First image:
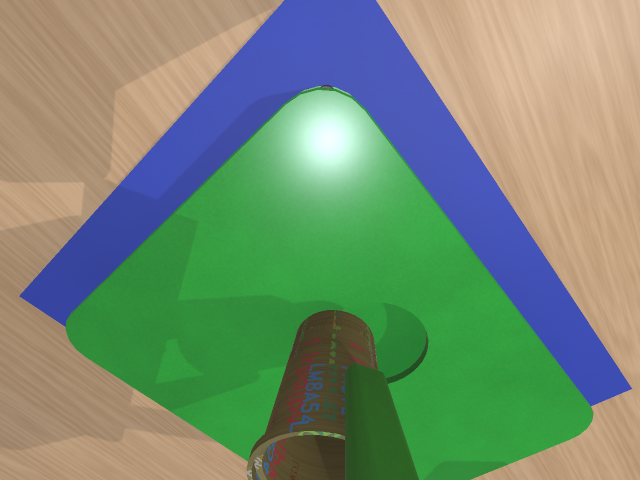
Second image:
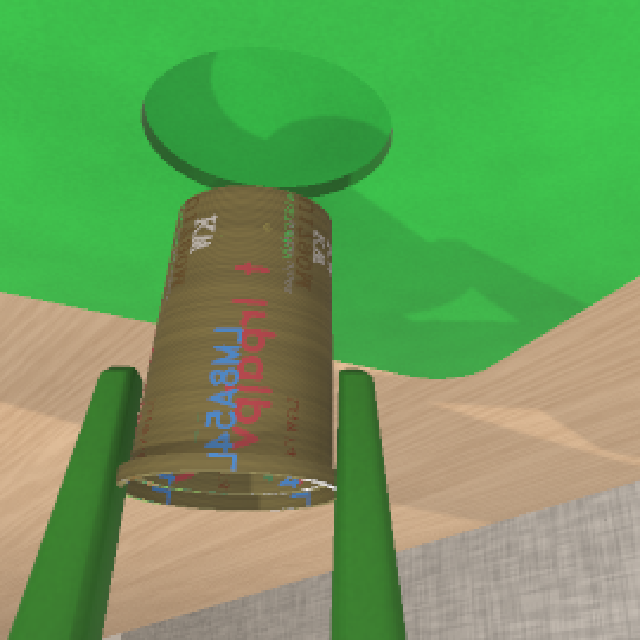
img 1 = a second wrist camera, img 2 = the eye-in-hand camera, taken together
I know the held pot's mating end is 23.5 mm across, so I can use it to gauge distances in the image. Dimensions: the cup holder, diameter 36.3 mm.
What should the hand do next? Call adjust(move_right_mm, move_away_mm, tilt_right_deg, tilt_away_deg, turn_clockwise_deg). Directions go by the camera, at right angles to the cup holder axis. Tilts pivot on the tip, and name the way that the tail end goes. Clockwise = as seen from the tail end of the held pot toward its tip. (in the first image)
adjust(11.4, 9.4, 4, 3, 0)

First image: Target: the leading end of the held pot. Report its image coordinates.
[334, 342]

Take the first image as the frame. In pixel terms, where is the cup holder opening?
[372, 347]

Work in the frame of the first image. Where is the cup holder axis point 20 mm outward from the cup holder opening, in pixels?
[380, 401]

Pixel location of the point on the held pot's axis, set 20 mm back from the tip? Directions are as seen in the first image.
[329, 398]

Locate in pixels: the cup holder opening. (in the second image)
[268, 132]

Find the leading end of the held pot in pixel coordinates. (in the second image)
[255, 222]

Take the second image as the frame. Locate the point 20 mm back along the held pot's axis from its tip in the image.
[244, 348]

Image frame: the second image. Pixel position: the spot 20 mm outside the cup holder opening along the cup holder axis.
[256, 253]

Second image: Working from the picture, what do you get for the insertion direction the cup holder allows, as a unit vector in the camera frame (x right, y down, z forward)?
[0.00, -0.81, 0.59]

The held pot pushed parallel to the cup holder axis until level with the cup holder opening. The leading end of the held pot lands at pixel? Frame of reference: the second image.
[259, 187]

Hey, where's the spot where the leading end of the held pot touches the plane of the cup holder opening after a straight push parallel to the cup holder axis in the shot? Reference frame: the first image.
[334, 327]

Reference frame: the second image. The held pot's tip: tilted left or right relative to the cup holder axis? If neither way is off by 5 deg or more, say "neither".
neither
